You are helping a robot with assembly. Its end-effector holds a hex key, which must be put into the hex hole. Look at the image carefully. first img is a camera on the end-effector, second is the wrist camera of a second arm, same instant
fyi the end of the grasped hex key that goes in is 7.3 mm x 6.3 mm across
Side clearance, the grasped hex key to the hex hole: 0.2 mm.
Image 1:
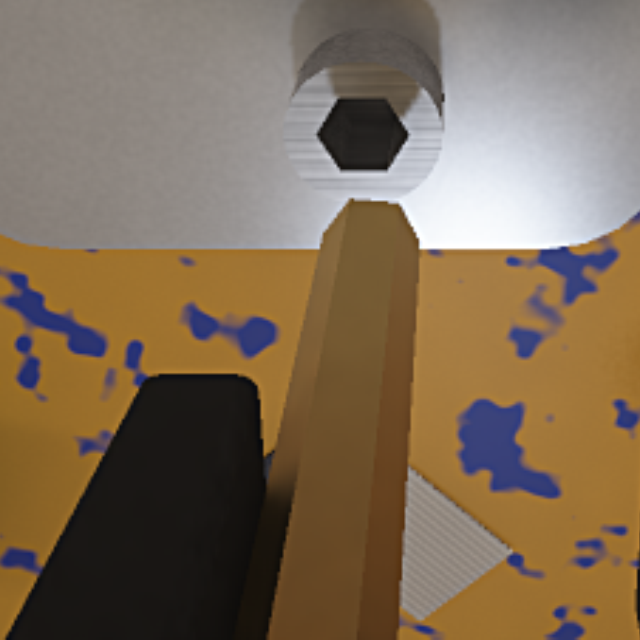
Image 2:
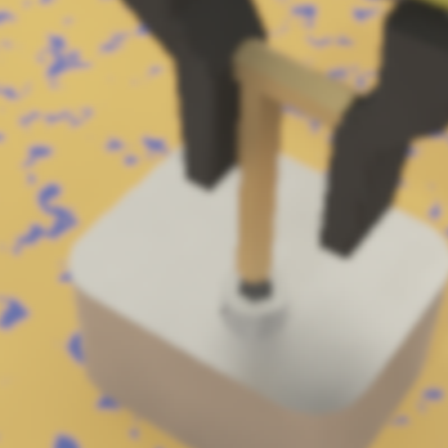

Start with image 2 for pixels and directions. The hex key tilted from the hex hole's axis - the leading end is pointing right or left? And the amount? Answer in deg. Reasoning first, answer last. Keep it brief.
Leading end at (254, 269)
30 mm back along its center line: (260, 146)
If it were straight, that would be at (260, 146)
The difference has a component of 0.0 px right
At about 6.2 px/mm, that's 0.0 / 6.2 = 0.0 mm
Its back end leans asin(0.0 / 30) = 0° that way
=> 0 degrees
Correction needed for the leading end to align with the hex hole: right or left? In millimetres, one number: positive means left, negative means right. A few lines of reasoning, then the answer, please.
Leading end at (254, 269), hex hole at (255, 288)
Gap along the axis ≈ 9.4 mm
Pushed straight in, it lands at (252, 302)
Its miss has a component of 2.8 px left
Scale that way ≈ 5.26 px/mm
Offset = 2.8 / 5.26 = 0.5 mm
=> -0.5
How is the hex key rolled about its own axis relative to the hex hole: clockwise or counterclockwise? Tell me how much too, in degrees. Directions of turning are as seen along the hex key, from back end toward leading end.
5 degrees clockwise
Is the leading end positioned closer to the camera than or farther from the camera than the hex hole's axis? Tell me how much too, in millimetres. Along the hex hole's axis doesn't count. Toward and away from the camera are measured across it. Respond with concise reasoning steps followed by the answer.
Image 2: leading end at (254, 269), hex hole at (255, 288)
Image 1: leading end at (372, 234), hex hole at (362, 135)
Let g be the gap along the axis, d the offset away from image 2's camera, and s the offset to the right in image 2
s ≈ -0.5 mm
In image 2 it looks 3.4 mm out along the axis: 0.65 g + 0.76 d = 3.4
In image 1 it looks 7.1 mm out along the axis: 0.47 g - 0.66 d - 0.59 s = 7.1
Solving: g = 9.4 mm, d = -3.6 mm
=> 3.6 mm closer
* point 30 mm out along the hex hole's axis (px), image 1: (315, 392)
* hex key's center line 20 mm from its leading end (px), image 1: (344, 434)
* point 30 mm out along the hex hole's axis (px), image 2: (262, 173)
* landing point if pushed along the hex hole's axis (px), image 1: (381, 171)
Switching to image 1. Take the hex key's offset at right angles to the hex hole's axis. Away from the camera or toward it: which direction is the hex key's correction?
Toward the camera.
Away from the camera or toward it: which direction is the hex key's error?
Away from the camera.
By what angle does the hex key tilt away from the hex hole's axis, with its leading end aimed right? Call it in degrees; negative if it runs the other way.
0
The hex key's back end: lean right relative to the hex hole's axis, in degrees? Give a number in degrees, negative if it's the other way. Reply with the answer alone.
0
